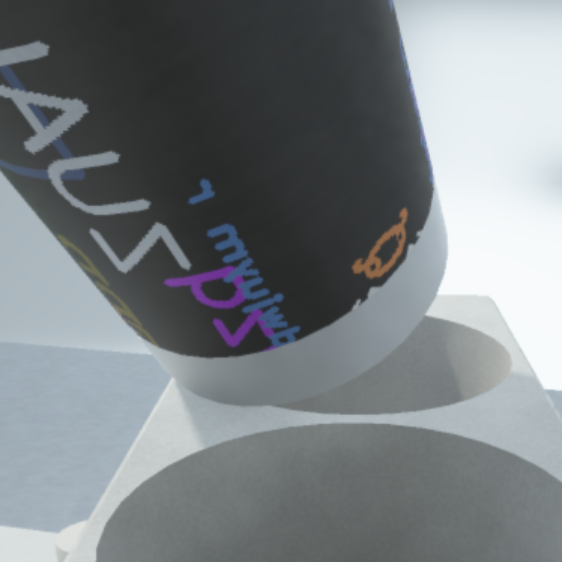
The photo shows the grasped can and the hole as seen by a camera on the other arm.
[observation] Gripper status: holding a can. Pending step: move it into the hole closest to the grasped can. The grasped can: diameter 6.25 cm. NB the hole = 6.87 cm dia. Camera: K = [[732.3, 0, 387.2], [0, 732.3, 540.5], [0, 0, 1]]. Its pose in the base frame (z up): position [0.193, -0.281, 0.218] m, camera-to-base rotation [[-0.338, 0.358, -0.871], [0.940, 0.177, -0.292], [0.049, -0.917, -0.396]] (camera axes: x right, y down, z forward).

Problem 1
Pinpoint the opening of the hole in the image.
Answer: (356, 352)

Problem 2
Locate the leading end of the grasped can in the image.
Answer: (296, 283)

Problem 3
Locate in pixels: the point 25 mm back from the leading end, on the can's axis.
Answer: (243, 175)

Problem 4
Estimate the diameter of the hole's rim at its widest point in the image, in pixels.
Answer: 314

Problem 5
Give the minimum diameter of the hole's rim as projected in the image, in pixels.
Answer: 105

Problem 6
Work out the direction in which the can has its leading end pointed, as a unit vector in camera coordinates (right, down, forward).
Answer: [0.26, 0.43, 0.87]

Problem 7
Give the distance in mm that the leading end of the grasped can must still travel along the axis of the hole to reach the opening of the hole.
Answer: 17 mm

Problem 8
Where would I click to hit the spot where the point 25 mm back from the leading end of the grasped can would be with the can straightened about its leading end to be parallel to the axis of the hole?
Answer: (290, 141)

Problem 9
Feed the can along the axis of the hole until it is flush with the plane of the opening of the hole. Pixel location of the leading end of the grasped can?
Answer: (300, 363)

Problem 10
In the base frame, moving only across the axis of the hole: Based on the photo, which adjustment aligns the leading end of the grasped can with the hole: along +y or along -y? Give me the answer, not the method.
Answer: +y

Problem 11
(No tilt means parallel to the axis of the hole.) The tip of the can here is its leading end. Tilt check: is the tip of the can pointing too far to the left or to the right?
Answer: right

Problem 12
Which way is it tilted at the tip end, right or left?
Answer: right

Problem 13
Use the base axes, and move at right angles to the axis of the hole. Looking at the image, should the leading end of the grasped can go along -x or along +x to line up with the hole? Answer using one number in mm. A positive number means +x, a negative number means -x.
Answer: -11

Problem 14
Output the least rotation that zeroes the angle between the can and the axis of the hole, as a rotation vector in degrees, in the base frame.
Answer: [-5, -34, 2]

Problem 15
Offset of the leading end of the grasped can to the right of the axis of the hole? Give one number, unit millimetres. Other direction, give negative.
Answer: -12

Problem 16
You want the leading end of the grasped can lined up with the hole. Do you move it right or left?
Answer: Right

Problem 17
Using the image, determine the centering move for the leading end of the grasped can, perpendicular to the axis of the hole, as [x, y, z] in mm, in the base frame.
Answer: [-11.2, 8.3, 1.6]

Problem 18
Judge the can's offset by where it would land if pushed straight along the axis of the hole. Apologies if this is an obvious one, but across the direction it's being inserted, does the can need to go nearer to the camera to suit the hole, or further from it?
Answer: further

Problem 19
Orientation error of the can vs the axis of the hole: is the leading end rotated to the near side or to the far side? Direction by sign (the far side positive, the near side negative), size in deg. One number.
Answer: 30
